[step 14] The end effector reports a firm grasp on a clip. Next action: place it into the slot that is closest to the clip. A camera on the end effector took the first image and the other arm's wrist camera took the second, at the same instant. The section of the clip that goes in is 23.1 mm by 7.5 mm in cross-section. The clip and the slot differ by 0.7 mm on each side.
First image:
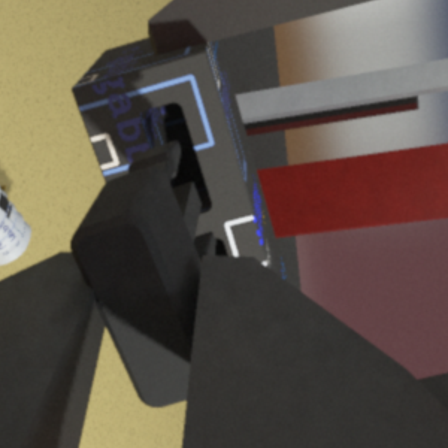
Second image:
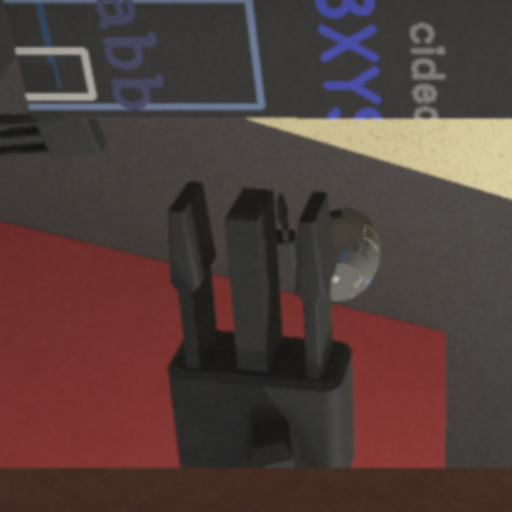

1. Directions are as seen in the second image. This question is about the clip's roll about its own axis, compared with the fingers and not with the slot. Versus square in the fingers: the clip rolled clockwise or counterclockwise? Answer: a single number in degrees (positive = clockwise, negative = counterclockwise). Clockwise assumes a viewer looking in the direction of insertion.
-21

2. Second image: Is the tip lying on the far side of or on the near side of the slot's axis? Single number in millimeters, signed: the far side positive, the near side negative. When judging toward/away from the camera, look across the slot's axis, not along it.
-2

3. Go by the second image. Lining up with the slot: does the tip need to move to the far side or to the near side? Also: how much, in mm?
2 mm to the far side

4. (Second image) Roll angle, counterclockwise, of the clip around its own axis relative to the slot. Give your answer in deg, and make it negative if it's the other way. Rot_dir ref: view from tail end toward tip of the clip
4

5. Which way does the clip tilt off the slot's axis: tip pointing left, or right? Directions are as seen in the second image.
right

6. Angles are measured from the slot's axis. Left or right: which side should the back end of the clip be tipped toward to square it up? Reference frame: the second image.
Right

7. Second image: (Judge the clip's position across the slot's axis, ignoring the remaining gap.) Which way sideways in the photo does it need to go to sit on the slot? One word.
left

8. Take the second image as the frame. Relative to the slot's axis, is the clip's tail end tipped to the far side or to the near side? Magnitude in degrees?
1° to the far side

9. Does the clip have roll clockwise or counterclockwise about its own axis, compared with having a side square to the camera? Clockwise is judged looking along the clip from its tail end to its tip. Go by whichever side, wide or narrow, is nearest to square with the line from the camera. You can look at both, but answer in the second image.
counterclockwise
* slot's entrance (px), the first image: (177, 162)
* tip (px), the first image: (178, 198)
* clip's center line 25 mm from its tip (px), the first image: (164, 245)
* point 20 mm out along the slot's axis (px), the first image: (169, 194)
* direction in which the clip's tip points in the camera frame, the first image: [0.03, -0.40, 0.92]
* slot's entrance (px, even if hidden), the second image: (226, 73)
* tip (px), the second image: (249, 201)
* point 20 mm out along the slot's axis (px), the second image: (243, 197)
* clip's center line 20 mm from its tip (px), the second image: (257, 312)
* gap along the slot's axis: 20 mm
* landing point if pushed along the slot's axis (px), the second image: (232, 78)
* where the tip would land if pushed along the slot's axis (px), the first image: (185, 166)
